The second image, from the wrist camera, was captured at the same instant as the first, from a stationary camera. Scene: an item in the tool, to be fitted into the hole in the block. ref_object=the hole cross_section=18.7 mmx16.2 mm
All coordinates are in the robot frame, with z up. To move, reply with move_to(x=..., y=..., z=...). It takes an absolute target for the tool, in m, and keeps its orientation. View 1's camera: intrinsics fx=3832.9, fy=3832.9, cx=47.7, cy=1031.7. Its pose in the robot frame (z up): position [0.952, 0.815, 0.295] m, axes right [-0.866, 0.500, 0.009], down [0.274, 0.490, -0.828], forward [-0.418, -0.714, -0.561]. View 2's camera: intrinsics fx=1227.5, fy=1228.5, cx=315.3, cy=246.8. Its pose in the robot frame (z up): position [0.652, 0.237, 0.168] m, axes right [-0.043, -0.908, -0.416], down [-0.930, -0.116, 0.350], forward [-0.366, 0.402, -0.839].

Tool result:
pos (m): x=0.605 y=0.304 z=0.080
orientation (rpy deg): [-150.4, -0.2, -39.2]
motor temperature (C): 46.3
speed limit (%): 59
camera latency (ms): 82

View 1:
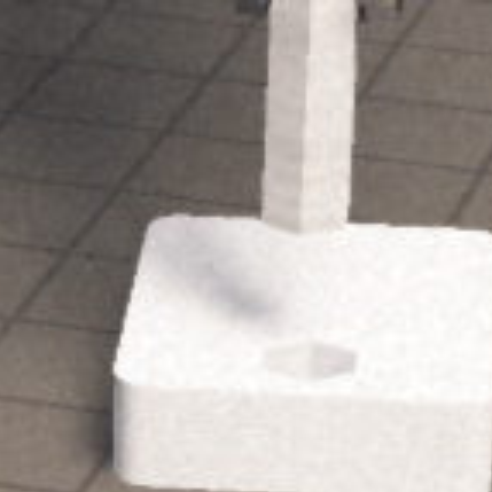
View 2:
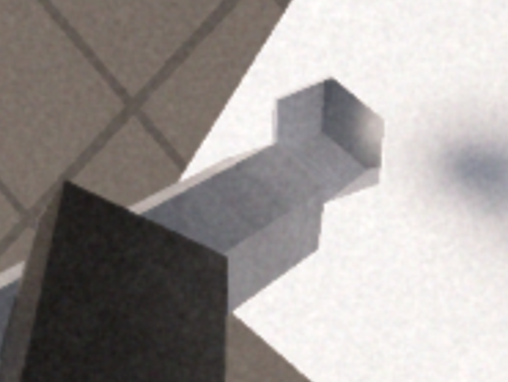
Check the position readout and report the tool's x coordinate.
0.605 m
